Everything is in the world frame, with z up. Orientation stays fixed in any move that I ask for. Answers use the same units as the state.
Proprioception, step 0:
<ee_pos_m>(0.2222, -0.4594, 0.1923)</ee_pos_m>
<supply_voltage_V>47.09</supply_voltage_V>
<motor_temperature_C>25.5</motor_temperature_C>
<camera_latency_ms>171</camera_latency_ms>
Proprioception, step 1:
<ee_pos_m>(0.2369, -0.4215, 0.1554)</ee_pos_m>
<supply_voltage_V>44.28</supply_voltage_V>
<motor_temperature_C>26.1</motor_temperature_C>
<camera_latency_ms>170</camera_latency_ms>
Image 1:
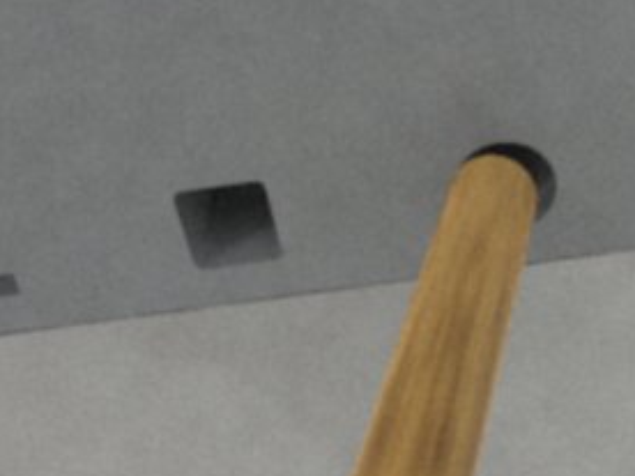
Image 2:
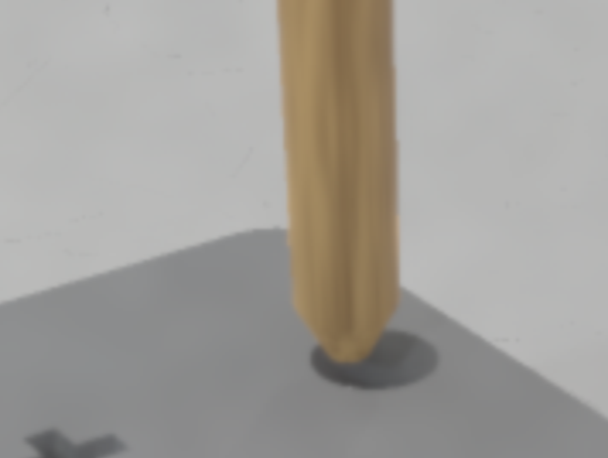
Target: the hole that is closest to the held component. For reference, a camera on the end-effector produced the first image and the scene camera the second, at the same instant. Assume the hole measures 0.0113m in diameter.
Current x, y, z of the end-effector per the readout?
(0.2369, -0.4215, 0.1554)
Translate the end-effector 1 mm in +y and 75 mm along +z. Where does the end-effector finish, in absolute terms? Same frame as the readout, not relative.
(0.2369, -0.4205, 0.2304)
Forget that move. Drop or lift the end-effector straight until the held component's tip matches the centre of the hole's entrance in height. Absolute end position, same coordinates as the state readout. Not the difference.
(0.2369, -0.4215, 0.1535)
